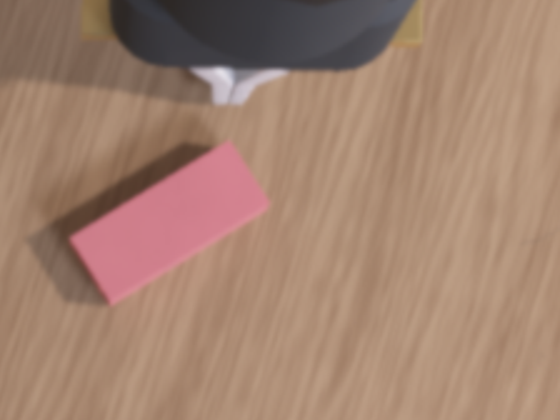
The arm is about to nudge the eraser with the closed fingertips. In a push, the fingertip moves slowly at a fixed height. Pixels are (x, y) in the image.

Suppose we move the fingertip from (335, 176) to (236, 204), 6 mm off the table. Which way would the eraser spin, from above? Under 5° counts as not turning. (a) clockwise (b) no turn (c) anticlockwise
b
